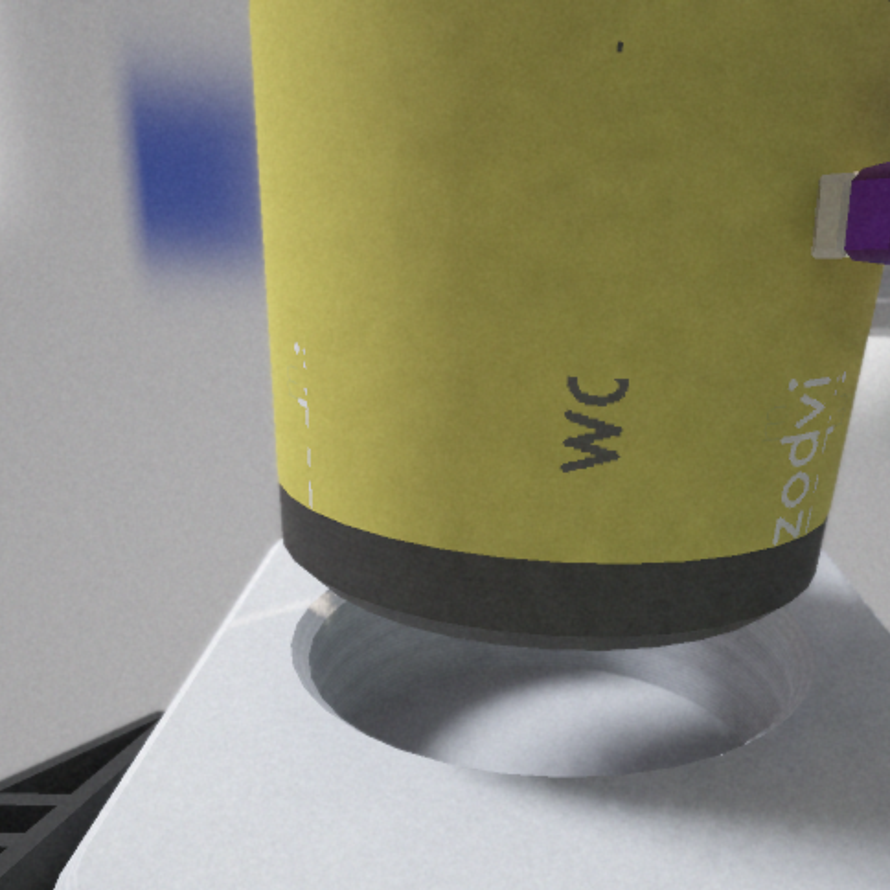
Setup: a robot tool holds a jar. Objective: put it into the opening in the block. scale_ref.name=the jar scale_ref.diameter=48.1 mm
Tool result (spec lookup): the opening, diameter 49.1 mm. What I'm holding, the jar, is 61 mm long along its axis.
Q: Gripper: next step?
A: Tilt the jar's tail end 2 deg to the left and 2 deg nearer to the camera, pivoting on its leading end. Move the jar 1 mm to the right and 4 mm further from the camera. Then push it straight in.
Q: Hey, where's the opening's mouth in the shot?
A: [549, 628]
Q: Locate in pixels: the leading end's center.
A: [545, 549]
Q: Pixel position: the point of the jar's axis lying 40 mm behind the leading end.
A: [584, 33]
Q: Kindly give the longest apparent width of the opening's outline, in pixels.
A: 489 px
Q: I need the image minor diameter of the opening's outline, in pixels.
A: 220 px
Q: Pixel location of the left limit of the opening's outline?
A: [314, 620]
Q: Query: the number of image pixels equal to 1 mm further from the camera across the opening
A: 4.3
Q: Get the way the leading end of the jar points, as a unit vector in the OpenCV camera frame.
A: [-0.05, 0.89, 0.45]
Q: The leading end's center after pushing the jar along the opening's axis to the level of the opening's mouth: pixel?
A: [541, 644]
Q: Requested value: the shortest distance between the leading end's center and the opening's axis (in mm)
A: 4 mm
